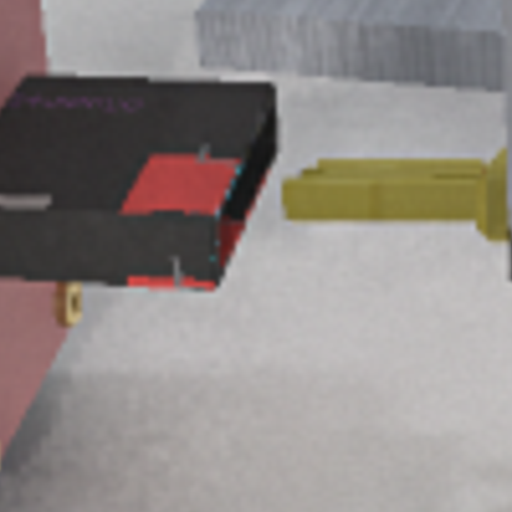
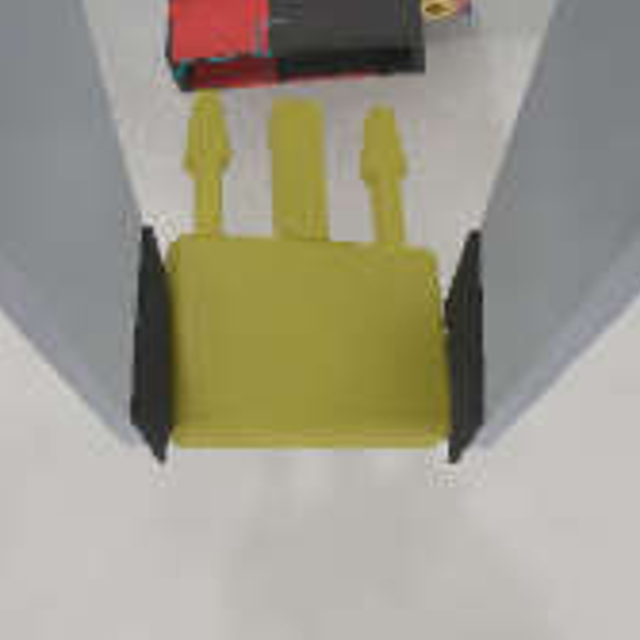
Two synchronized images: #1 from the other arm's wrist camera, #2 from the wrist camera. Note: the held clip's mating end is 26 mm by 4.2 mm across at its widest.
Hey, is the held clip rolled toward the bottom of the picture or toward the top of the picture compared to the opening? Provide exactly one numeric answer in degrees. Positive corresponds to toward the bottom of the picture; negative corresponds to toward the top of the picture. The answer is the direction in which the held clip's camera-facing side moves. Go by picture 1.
-22
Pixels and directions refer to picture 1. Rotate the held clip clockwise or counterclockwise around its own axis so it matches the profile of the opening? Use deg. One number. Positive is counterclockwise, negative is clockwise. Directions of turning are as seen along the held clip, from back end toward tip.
22
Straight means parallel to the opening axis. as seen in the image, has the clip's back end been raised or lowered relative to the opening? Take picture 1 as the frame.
it's been raised.
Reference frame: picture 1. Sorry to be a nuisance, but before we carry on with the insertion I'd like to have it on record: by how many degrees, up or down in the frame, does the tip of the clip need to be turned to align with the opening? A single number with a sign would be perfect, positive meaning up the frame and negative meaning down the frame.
+2°
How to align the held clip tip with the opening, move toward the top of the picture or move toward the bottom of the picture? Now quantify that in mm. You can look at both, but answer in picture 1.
0.4 mm up
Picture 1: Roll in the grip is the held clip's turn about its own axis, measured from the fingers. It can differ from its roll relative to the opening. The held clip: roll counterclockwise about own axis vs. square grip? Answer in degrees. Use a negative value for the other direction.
-15
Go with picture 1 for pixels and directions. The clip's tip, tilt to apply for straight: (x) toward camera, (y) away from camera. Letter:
y
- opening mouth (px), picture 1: (249, 181)
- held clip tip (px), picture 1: (302, 188)
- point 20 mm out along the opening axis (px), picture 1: (443, 190)
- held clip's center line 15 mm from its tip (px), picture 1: (450, 189)
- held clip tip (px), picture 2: (293, 106)
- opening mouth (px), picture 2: (297, 65)
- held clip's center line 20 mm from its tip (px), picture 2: (302, 259)
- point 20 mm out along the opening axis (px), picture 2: (298, 214)
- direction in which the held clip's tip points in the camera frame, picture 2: [-0.09, -0.98, 0.16]
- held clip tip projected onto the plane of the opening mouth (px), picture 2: (293, 67)
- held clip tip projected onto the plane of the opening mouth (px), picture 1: (248, 185)
